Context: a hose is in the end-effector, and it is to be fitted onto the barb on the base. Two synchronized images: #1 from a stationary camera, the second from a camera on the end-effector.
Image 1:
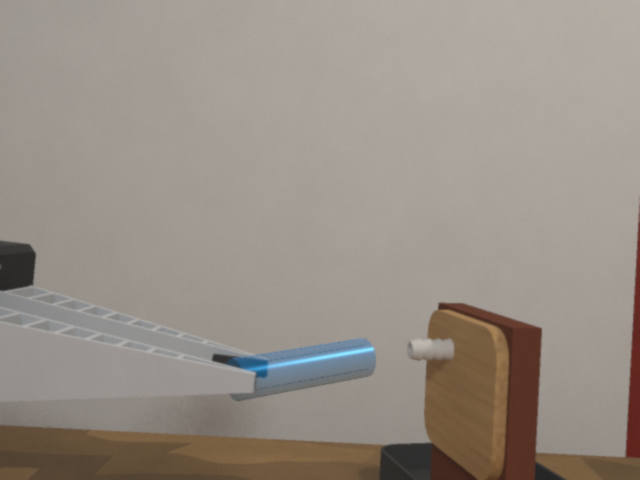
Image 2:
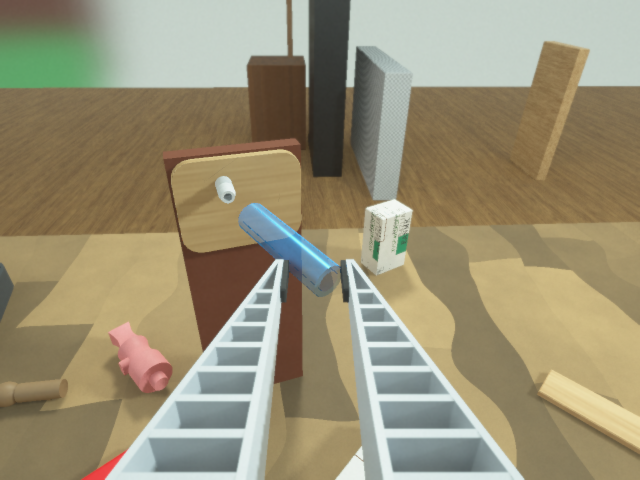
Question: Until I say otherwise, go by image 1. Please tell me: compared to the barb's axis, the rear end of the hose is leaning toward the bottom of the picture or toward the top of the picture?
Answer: down
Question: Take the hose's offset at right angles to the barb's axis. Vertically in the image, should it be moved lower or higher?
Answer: Higher
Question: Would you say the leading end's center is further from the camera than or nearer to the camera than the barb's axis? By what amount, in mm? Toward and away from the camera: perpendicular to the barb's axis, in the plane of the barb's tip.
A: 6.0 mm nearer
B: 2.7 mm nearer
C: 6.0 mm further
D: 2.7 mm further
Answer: A
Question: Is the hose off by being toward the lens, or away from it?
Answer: Toward the lens, 6.0 mm.
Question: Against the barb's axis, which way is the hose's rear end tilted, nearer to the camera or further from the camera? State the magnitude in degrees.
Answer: nearer, 20°
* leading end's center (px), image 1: (365, 357)
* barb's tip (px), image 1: (409, 349)
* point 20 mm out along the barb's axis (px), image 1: (350, 349)
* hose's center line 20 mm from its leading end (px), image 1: (311, 366)
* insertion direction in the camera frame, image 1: [0.97, 0.03, 0.22]
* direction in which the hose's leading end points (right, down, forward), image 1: [0.83, -0.07, 0.55]
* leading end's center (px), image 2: (251, 216)
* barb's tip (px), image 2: (228, 197)
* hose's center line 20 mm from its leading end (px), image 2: (281, 241)
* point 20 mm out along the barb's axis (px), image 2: (236, 220)
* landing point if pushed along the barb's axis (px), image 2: (243, 197)
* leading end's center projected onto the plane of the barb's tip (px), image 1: (416, 357)
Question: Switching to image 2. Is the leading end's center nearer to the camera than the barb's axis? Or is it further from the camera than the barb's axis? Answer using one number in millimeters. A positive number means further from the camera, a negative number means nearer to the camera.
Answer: 2.7
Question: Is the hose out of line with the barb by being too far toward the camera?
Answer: No
